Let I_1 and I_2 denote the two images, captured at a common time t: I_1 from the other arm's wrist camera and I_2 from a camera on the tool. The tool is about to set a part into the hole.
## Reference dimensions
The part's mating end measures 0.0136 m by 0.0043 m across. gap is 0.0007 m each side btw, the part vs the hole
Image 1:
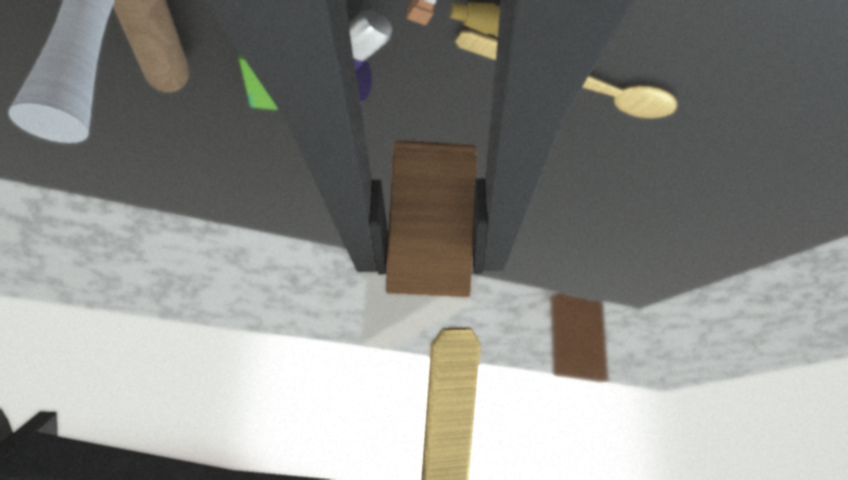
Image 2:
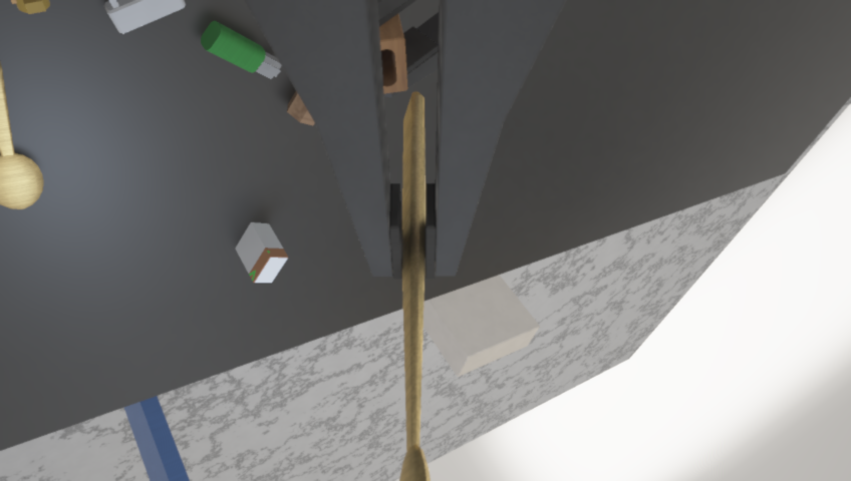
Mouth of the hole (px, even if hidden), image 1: [426, 294]
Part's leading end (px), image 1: [457, 328]
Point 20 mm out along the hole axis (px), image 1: [422, 371]
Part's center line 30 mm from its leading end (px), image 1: [448, 441]
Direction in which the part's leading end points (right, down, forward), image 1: [0.07, -0.99, -0.14]
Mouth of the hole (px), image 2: [386, 68]
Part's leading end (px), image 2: [413, 100]
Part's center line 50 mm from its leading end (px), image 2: [413, 234]
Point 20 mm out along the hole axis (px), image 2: [396, 115]
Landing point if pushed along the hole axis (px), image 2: [409, 83]
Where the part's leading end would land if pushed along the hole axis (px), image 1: [458, 297]
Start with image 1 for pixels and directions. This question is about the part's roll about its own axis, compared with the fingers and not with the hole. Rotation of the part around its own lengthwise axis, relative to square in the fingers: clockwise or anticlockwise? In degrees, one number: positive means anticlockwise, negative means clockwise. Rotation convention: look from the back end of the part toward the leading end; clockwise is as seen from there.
-14
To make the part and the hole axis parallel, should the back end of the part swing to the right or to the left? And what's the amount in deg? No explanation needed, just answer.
Right, 1 degree
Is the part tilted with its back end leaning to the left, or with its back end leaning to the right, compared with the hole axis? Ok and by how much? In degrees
Left, 1 degree
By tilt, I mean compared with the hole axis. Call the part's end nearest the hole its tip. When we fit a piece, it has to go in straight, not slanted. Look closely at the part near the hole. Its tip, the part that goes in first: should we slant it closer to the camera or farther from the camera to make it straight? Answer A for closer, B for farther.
B
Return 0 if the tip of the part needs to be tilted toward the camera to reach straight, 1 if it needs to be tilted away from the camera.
1
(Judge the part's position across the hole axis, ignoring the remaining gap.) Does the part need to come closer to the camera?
No.
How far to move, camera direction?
6.0 mm away from the camera.
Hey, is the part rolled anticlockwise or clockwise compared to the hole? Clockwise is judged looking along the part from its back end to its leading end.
Clockwise
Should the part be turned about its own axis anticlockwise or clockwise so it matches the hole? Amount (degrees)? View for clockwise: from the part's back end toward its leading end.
Anticlockwise, 16 degrees
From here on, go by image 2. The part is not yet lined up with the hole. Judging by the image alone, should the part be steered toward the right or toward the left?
Toward the left
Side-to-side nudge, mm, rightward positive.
-6.0 mm
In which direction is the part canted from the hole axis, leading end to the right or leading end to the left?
Right
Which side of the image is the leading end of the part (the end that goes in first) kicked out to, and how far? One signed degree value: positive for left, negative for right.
-9°
